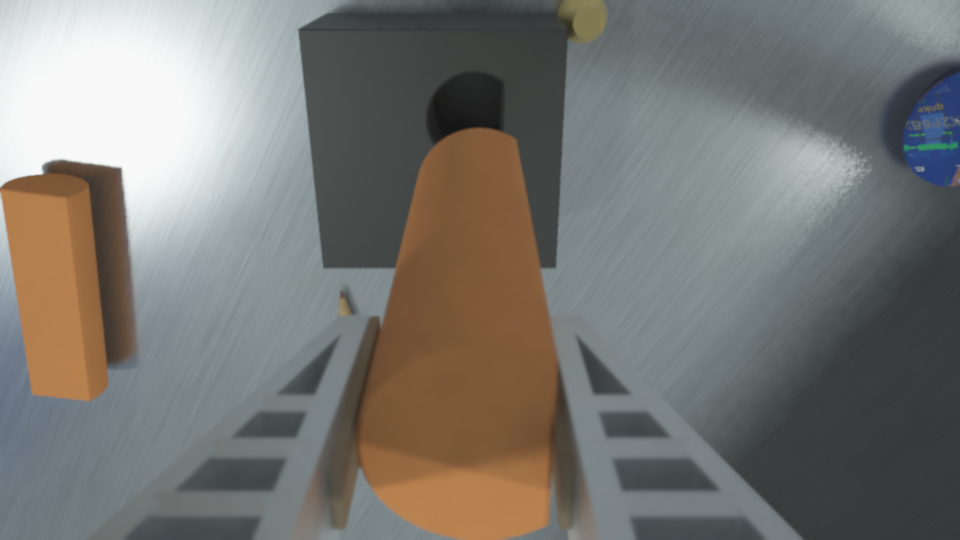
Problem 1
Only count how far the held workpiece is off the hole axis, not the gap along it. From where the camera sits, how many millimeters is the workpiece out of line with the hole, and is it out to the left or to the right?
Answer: 1.8 mm, to the right

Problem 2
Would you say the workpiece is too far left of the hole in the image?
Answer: No

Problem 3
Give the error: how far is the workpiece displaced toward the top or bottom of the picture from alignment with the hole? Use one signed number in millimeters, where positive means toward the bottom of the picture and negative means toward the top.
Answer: -1.1 mm

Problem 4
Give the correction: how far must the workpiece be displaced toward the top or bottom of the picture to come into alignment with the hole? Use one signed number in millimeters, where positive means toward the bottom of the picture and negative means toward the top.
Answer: +1.1 mm
